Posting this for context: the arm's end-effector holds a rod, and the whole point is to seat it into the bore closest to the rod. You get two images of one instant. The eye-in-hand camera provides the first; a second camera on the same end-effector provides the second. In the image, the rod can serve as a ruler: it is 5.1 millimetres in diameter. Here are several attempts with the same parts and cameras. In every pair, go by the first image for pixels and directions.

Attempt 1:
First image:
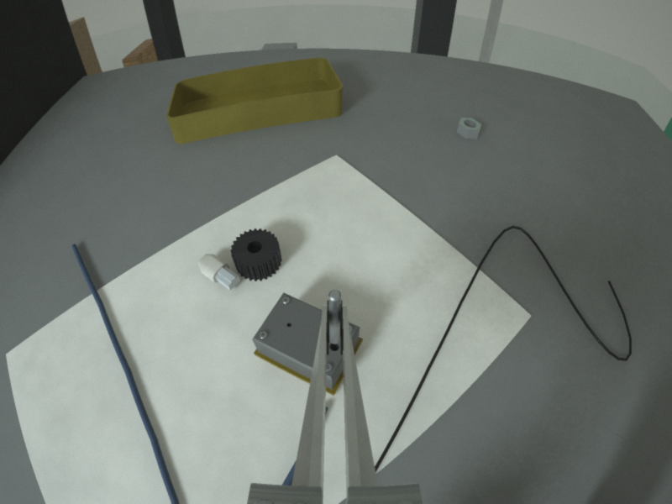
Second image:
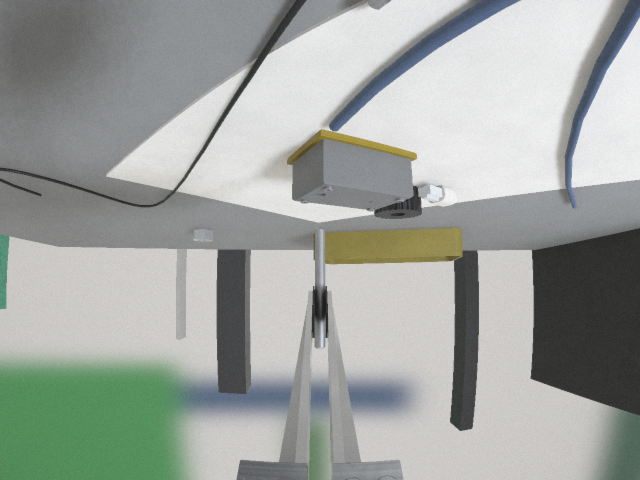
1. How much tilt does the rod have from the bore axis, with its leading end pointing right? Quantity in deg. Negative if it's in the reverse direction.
0
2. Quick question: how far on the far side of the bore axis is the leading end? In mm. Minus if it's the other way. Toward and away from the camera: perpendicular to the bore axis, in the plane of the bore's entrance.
-3.7
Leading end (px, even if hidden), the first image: [334, 340]
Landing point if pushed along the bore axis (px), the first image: [334, 352]
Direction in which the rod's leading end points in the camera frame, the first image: [0.00, 0.53, 0.85]
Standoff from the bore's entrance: 18.7 mm

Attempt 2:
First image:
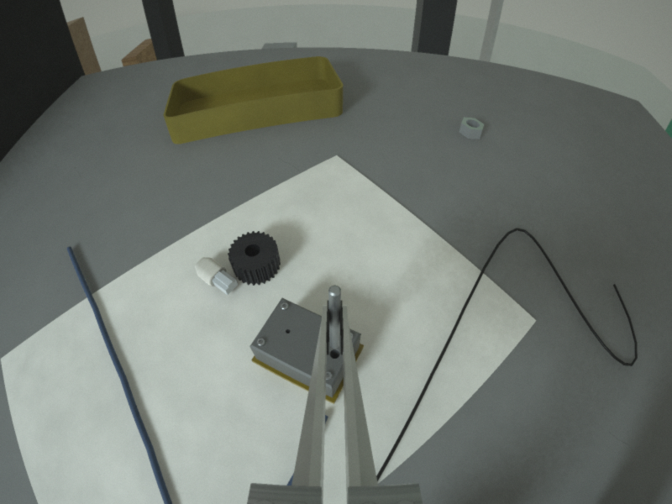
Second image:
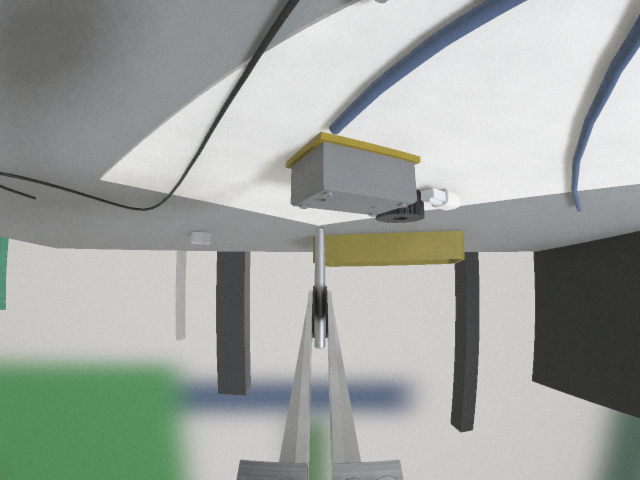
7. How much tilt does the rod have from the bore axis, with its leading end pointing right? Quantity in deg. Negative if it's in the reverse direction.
0
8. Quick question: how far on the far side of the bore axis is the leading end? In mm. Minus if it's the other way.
0.0
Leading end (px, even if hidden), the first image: [334, 344]
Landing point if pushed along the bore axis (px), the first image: [334, 353]
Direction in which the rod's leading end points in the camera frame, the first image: [0.00, 0.60, 0.80]
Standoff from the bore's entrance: 14.1 mm
